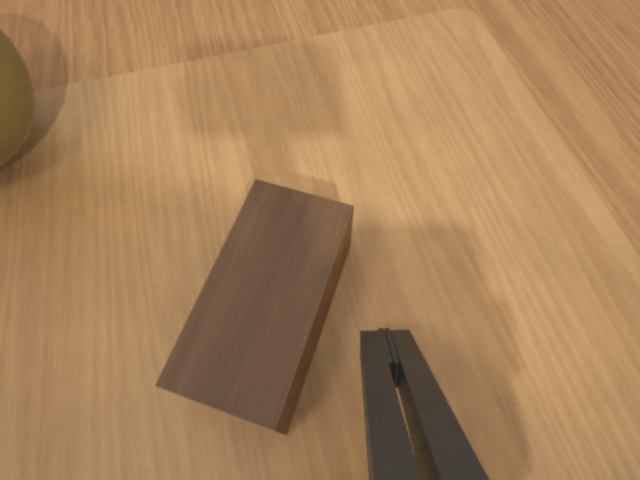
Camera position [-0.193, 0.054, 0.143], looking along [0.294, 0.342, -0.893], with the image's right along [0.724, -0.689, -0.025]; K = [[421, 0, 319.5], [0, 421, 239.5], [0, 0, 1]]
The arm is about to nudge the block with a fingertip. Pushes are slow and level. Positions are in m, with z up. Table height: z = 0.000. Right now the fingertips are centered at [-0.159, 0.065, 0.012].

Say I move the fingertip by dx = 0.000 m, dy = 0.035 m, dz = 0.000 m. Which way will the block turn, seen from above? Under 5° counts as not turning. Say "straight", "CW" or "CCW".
CCW
